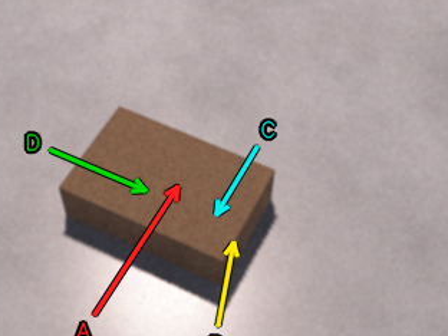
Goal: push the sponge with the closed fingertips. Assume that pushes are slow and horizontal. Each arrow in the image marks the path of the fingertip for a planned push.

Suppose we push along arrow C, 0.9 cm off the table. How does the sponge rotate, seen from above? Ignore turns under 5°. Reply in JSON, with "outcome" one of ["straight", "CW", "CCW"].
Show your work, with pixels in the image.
The push goes from (256, 147) to (216, 213).
In the image, it goes mostly down.
The center of mass is at (168, 192). Projected to the push's height, it's at (168, 197).
The push's line passes right of the center of mass.
Pushing down, right of the center of mass, turns it clockwise.
Answer: {"outcome": "CW"}
